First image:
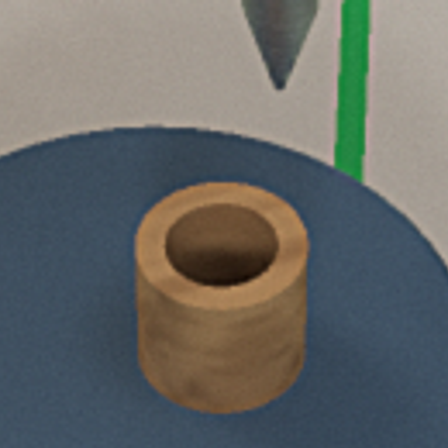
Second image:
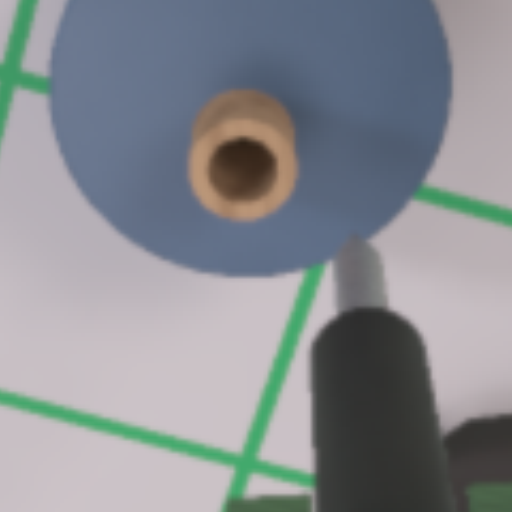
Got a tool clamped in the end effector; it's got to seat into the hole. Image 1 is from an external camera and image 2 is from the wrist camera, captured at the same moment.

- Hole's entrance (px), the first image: [221, 245]
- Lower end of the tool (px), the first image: [279, 86]
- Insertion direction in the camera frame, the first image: [0.03, 0.57, 0.82]
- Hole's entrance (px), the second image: [242, 170]
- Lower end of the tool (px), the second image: [354, 236]
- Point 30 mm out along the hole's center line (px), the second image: [242, 277]
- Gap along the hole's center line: 1 mm
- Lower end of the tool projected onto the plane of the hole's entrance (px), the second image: [353, 231]
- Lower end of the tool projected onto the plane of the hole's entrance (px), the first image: [279, 101]
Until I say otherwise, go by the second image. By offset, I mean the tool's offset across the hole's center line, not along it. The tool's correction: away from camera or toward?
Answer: Toward the camera.
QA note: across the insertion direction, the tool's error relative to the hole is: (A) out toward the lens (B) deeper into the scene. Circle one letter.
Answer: B
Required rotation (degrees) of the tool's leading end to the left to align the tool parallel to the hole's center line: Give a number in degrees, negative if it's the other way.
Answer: 1
